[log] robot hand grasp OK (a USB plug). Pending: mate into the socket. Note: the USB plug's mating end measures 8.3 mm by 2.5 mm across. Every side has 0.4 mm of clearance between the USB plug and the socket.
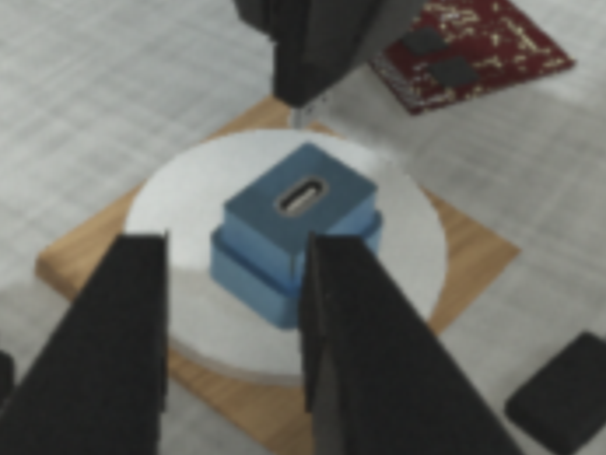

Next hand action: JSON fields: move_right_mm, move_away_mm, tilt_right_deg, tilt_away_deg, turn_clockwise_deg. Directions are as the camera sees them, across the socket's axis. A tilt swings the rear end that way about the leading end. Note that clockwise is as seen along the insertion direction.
{"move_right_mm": 0.0, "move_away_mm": 0.0, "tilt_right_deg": 0, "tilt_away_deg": 0, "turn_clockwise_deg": 0}
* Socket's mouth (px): (301, 196)
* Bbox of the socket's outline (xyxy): [280, 180, 322, 212]
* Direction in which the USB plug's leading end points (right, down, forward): [0.03, 0.78, 0.62]
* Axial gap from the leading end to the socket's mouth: 17.6 mm
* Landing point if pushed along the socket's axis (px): (301, 196)
